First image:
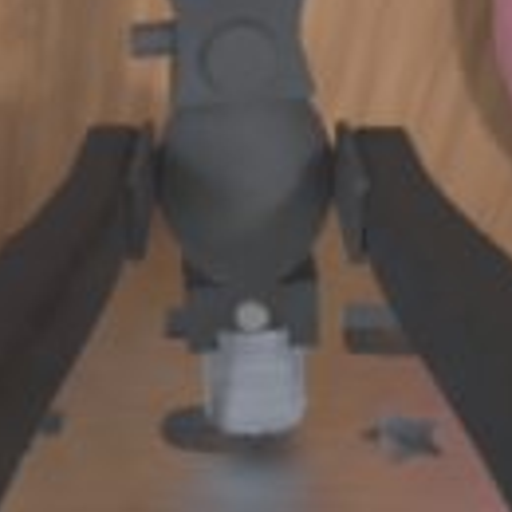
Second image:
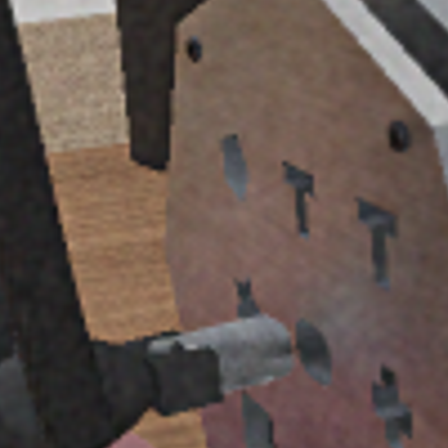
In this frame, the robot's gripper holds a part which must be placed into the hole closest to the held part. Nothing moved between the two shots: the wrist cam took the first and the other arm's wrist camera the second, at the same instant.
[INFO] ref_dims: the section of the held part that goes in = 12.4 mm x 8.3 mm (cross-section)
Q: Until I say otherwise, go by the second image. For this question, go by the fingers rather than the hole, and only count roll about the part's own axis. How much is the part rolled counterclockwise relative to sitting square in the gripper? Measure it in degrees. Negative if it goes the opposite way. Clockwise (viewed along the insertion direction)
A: 3
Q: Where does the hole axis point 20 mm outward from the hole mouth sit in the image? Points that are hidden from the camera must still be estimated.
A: (187, 383)
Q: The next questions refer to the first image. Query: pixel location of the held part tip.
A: (255, 411)
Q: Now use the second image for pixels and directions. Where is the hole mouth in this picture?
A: (313, 352)
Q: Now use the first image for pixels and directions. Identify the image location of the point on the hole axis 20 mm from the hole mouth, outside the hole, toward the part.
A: (207, 303)
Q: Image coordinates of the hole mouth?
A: (208, 428)
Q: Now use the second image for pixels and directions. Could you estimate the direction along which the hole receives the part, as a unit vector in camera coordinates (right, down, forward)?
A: [0.92, -0.13, 0.38]
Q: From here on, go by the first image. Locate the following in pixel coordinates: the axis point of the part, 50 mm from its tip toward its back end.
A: (237, 44)
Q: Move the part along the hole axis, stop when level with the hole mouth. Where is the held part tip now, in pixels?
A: (255, 430)
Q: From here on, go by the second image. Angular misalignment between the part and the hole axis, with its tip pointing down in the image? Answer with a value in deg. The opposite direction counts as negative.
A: -1
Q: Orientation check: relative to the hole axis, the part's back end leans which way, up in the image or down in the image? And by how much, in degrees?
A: Down, 1°
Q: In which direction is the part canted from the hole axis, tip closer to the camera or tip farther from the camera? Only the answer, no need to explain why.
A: Farther
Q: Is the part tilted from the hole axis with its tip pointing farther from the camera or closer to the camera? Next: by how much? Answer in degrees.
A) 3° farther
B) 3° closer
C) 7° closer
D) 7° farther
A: A
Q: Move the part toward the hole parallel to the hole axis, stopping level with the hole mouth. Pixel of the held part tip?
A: (296, 339)
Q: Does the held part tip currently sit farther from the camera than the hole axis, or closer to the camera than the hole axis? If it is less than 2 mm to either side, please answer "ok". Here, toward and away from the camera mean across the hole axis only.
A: Farther
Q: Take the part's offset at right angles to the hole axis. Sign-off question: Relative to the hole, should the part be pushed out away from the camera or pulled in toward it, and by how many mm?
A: In toward the camera, 6 mm
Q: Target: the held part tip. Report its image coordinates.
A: (276, 344)
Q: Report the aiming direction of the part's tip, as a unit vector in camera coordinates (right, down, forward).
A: [0.90, -0.13, 0.42]
